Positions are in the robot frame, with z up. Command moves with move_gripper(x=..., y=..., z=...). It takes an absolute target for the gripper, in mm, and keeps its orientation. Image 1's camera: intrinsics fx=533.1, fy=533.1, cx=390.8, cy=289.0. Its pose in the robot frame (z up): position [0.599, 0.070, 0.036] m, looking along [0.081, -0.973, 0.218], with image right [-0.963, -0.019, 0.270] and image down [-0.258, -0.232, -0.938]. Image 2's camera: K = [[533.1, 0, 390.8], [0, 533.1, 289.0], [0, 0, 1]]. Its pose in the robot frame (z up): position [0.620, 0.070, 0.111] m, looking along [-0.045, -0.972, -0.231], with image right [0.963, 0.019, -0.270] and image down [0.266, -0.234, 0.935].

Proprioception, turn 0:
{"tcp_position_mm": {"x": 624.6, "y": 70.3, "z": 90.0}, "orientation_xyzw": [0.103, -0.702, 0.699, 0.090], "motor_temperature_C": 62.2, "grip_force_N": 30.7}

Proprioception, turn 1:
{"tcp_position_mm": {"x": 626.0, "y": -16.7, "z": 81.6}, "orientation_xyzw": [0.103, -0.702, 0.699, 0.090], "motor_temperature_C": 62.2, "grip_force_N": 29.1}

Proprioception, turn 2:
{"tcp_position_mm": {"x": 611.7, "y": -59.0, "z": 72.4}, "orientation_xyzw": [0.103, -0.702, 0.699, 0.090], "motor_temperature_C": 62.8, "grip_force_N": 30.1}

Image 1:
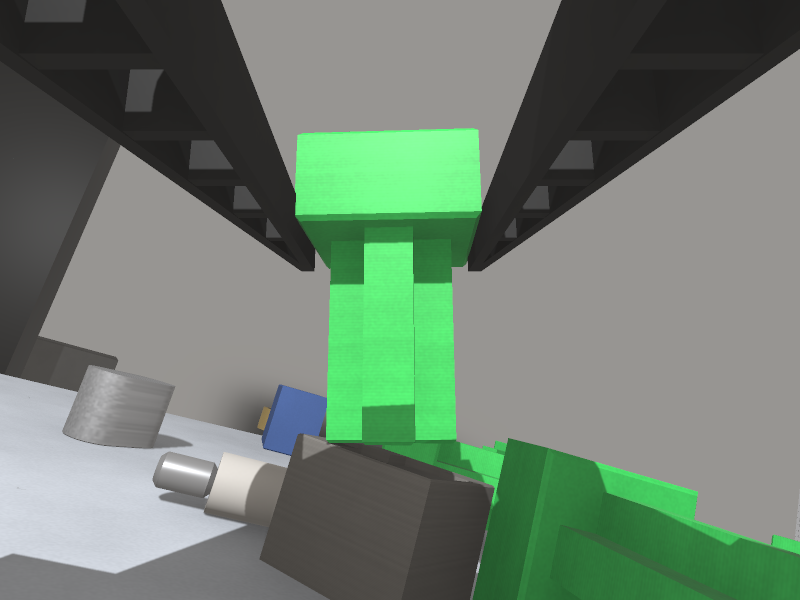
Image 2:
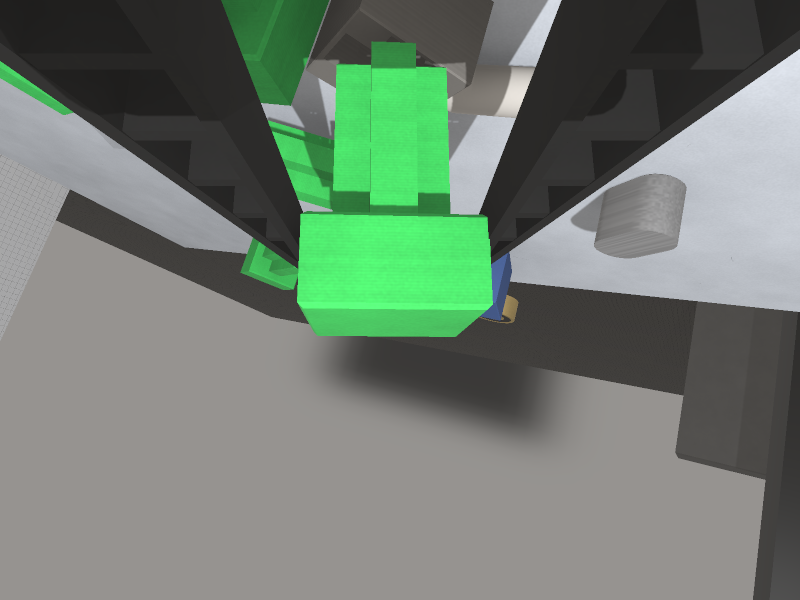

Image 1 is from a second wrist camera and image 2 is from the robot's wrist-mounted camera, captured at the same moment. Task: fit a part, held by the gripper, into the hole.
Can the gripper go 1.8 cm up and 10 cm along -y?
move_gripper(x=611.7, y=-159.0, z=90.4)
